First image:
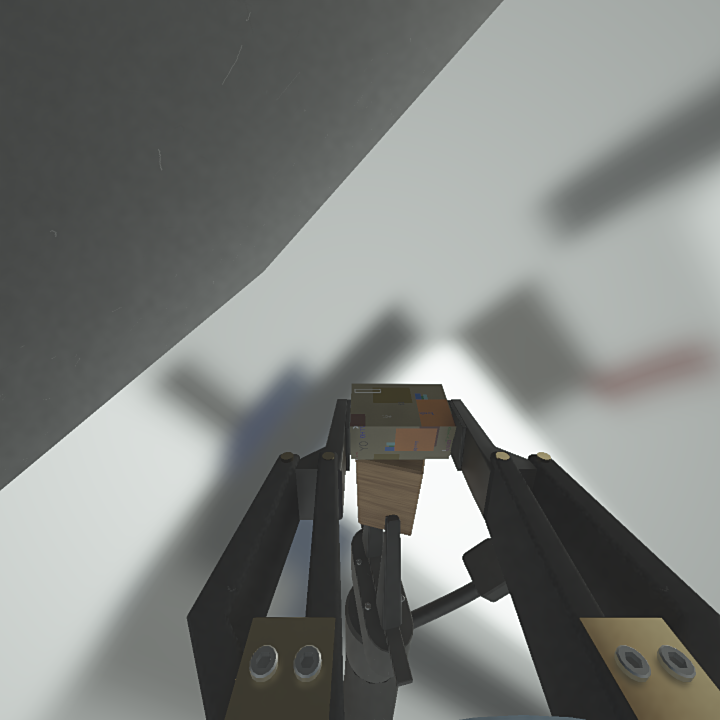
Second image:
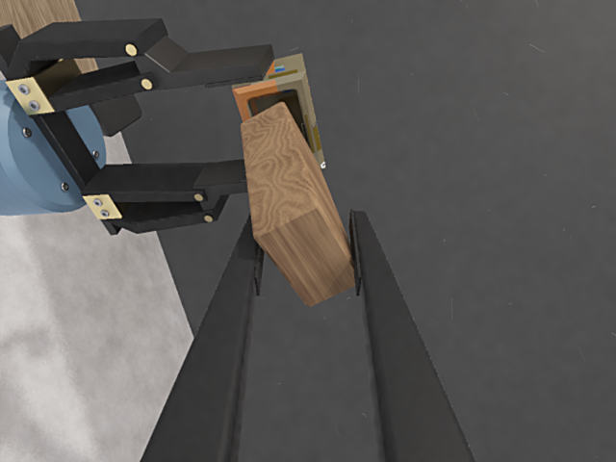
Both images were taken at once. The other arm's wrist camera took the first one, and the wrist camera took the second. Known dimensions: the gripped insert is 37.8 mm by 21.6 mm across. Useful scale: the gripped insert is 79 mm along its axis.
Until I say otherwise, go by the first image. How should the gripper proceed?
Tilt the gripped insert's rear end 6 degrees nearer to the camera, pivoting on its tip. Roll it 14 degrees clockwise, as seen from its rear end. Shift the gripped insert 0.002 m to the right and 0.001 m further from the camera. Then push it straight in.
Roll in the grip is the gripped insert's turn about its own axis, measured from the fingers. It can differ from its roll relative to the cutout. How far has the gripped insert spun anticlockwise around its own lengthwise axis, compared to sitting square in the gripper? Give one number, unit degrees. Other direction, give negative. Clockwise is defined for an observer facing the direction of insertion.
26
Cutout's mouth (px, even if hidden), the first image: (396, 438)
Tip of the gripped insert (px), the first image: (391, 449)
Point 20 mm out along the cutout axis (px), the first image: (394, 462)
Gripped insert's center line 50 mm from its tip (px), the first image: (388, 495)
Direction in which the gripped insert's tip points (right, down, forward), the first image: [-0.02, -0.77, -0.64]
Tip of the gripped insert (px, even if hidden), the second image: (281, 146)
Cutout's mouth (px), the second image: (281, 133)
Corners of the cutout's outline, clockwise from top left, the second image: (246, 100), (296, 88), (313, 163), (269, 173)
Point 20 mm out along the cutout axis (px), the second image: (283, 155)
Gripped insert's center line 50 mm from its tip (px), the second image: (298, 209)
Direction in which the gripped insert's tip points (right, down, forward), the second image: [-0.17, -0.60, 0.78]
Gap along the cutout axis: 0.008 m
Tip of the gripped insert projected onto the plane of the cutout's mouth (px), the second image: (281, 138)
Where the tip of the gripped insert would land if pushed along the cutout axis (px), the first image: (392, 440)
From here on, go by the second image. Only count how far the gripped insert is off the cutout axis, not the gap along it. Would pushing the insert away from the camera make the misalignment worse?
Yes
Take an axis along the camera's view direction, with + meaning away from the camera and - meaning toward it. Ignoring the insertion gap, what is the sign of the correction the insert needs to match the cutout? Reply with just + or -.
-
